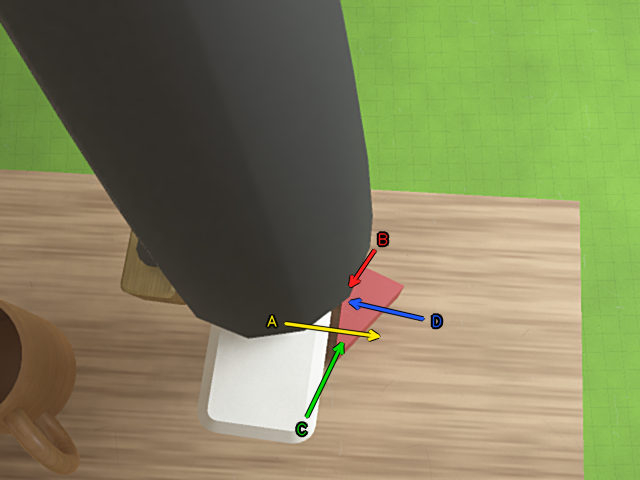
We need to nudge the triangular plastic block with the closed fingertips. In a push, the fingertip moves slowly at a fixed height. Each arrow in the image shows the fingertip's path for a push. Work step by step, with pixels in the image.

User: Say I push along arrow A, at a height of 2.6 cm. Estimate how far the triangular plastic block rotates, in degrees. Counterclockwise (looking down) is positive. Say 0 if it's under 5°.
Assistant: Center of mass: (360, 306)
Path: (286, 323) to (377, 336)
Looking along the push, its line passes 1.6 cm right of the center of mass.
Pushing on the right turns it counterclockwise.
Answer: 58
